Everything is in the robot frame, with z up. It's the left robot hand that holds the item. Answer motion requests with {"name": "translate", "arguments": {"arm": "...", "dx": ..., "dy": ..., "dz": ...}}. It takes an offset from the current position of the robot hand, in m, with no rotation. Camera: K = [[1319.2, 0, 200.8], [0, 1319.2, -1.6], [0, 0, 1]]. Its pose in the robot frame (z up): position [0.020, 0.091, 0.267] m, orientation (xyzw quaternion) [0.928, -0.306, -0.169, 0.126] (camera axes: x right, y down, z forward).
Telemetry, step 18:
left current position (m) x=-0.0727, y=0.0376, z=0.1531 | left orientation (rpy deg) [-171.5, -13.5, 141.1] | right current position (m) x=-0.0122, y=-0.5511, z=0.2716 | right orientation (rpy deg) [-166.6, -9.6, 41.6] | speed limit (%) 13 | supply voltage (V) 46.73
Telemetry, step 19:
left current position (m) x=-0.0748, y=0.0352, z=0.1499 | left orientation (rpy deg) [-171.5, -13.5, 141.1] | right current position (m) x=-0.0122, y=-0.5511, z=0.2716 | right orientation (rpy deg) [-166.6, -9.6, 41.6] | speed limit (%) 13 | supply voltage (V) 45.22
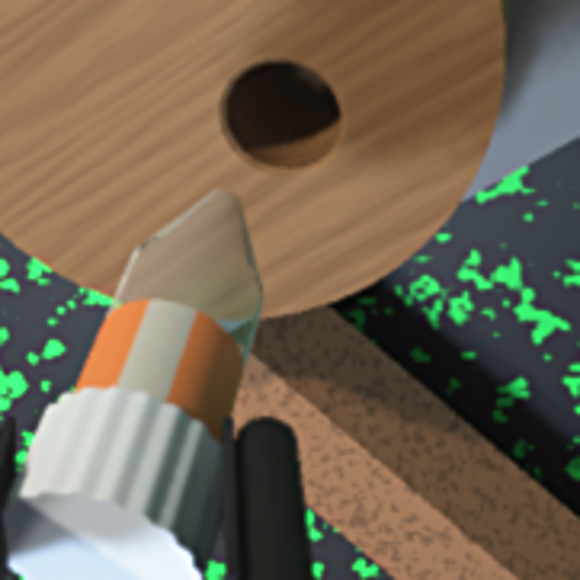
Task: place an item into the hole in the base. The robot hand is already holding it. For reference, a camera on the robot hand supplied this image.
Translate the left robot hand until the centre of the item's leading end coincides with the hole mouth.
{"name": "translate", "arguments": {"arm": "left", "dx": 0.0014, "dy": -0.0022, "dz": -0.0302}}
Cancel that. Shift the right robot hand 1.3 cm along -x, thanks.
{"name": "translate", "arguments": {"arm": "right", "dx": -0.0130, "dy": 0.0000, "dz": 0.0000}}
